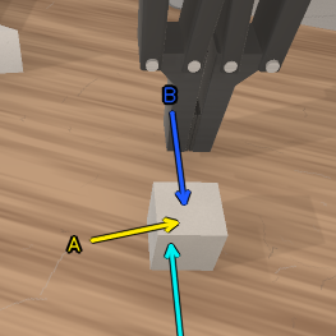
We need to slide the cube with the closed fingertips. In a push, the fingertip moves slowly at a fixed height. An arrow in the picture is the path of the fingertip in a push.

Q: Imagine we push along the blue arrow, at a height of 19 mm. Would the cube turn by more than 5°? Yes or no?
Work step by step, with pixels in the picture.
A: The push goes from (172, 112) to (184, 202).
In the picture, it goes mostly down.
The center of mass is at (183, 226). Projected to the push's height, it's at (186, 216).
The push's line passes through the center of mass.
Pushing down, through the center of mass, slides it with almost no turn.
Answer: No
